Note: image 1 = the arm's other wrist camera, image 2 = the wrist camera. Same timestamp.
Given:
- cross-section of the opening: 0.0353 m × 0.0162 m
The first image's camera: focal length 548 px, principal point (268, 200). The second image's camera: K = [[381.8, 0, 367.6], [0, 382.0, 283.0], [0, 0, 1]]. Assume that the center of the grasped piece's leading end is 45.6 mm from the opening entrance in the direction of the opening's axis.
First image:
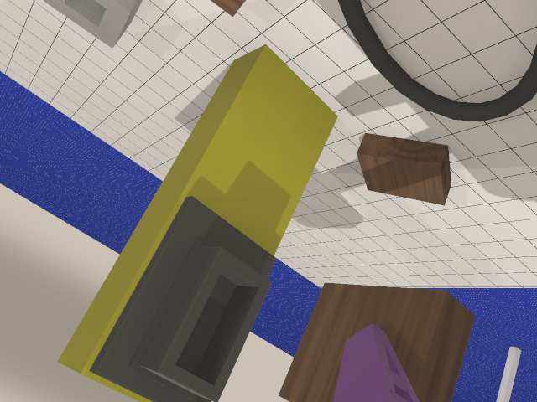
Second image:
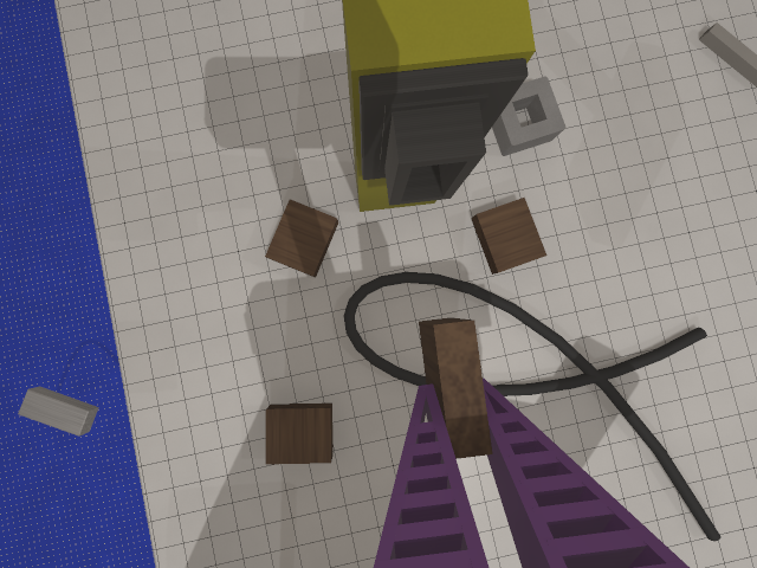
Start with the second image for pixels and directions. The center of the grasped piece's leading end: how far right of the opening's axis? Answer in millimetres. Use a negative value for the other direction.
-1

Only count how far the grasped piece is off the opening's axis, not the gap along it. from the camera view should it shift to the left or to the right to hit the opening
to the right

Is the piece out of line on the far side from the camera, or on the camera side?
On the camera side, 1 mm.

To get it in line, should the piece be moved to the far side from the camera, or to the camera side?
To the far side from the camera, 1 mm.

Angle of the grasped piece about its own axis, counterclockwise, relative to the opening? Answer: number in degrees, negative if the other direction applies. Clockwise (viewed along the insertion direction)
0.0

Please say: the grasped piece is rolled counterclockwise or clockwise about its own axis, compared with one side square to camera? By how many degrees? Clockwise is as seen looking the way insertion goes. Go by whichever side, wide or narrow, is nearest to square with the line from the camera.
11.1° clockwise
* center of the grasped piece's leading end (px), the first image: (317, 346)
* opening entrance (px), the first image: (219, 323)
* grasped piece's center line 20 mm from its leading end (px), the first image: (376, 358)
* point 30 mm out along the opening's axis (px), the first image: (277, 334)
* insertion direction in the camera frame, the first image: [-0.61, 0.08, 0.79]
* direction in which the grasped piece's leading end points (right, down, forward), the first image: [-0.60, 0.08, 0.79]
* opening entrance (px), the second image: (429, 184)
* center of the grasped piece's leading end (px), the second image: (443, 320)
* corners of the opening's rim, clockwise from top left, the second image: (412, 167), (467, 161), (442, 196), (400, 201)
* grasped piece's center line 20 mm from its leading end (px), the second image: (451, 382)
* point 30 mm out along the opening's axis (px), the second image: (441, 272)
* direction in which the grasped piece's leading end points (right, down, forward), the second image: [-0.12, -0.99, 0.06]
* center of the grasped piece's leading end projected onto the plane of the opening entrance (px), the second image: (425, 184)
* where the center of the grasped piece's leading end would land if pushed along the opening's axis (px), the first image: (222, 327)

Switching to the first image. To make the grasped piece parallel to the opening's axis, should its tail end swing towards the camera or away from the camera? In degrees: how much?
0.0°
